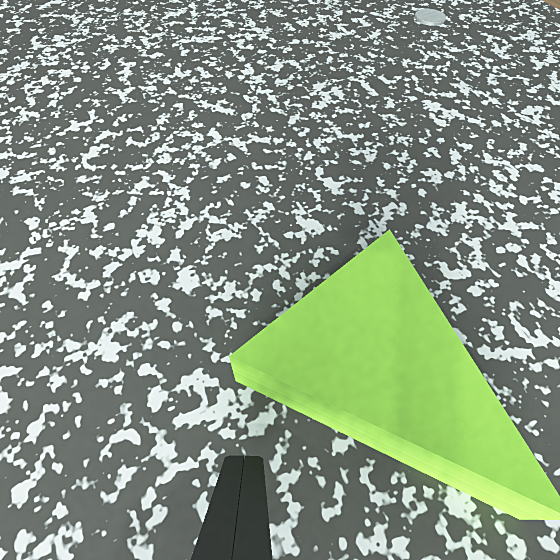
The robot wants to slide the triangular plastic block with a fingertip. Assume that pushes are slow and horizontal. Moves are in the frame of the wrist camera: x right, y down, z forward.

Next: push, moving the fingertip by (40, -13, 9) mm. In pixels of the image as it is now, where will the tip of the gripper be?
(387, 403)

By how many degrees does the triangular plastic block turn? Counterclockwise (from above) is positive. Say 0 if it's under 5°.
20
